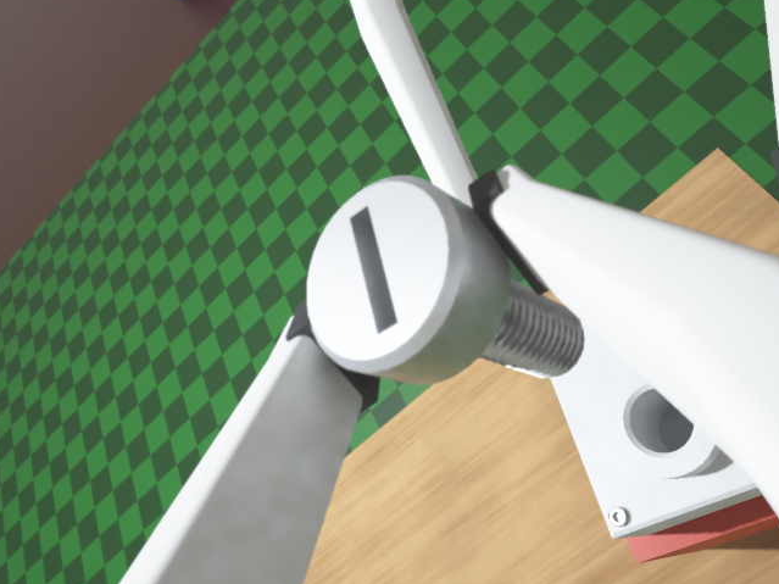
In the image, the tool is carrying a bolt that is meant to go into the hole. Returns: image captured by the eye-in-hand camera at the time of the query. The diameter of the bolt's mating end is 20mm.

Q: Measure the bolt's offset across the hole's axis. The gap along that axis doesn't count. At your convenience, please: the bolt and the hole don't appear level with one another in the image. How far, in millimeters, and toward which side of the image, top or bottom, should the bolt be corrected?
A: Toward the bottom, 8 mm
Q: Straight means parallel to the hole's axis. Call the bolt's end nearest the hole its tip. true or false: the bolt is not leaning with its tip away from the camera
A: true
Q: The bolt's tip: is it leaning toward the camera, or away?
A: toward
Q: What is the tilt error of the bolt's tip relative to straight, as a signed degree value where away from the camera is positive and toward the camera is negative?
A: -3.2°
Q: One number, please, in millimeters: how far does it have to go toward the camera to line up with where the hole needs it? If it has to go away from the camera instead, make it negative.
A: +13 mm
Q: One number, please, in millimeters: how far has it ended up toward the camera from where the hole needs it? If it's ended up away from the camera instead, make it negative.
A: -13 mm
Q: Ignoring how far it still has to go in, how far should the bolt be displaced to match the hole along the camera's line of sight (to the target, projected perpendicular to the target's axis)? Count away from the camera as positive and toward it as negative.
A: -13 mm
